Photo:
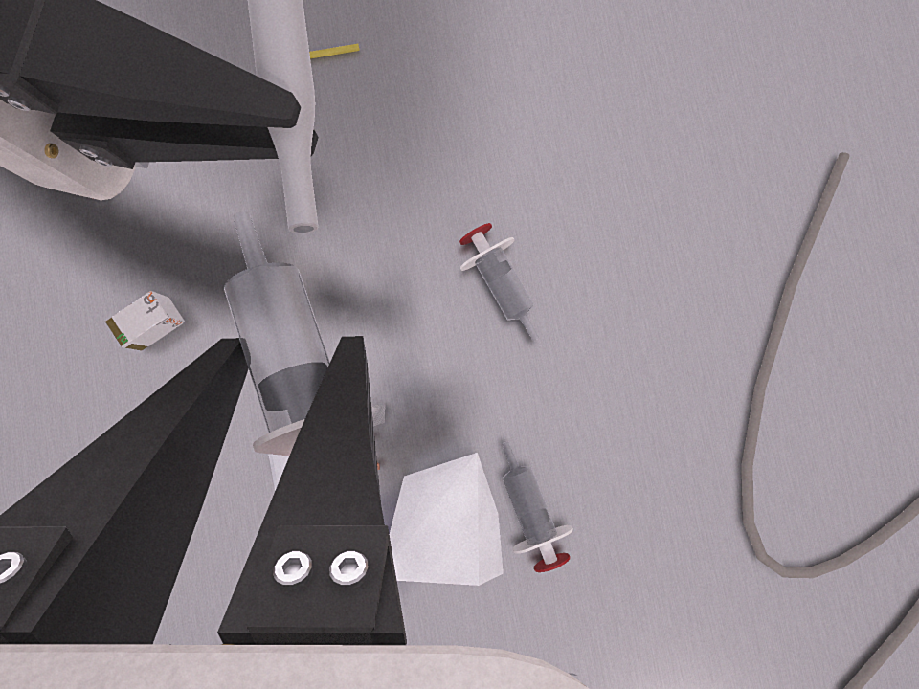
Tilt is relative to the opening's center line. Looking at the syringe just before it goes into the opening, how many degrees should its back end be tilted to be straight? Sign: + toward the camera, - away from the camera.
-8.6°
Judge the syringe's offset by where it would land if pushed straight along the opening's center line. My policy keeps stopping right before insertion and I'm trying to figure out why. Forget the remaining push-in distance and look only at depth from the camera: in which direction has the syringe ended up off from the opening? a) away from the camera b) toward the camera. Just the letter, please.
b
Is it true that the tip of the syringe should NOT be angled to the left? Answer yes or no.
yes
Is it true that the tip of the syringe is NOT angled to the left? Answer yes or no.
no
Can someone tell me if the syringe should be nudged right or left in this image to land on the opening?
It should be nudged right.
